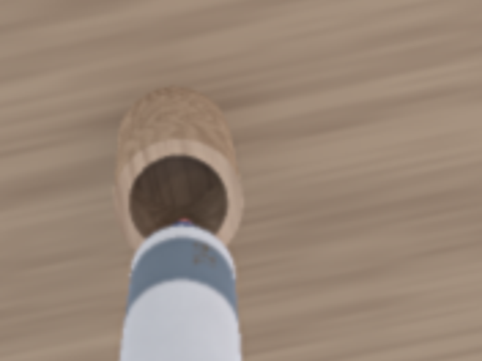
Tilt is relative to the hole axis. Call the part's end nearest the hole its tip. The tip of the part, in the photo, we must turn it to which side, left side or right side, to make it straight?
left

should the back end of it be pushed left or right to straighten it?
right

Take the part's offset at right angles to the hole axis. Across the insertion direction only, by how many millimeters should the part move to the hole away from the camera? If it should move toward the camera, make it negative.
-2.5 mm

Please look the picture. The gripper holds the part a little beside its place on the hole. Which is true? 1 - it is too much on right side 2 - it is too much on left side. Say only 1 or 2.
1

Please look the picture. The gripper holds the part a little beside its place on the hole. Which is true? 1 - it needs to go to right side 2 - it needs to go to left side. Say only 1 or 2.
2

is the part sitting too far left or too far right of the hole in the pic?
too far right
